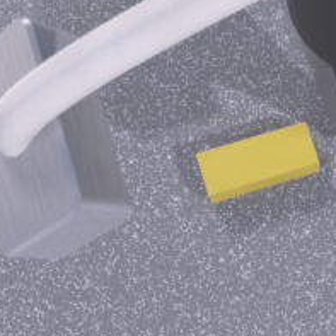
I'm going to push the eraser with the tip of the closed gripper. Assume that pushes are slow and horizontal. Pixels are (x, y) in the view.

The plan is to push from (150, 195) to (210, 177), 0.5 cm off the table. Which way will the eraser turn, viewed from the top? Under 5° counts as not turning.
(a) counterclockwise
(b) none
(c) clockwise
b
